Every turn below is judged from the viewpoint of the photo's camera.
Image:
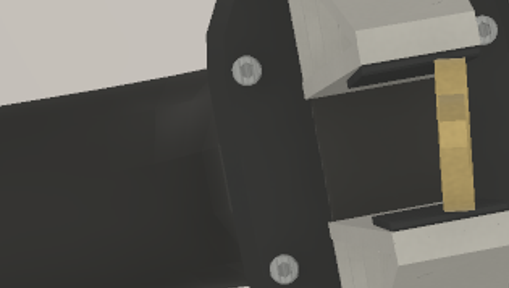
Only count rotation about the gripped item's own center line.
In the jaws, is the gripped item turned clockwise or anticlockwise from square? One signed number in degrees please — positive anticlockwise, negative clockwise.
-7
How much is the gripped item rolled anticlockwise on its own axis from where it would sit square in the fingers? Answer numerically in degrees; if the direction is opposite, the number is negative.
-7
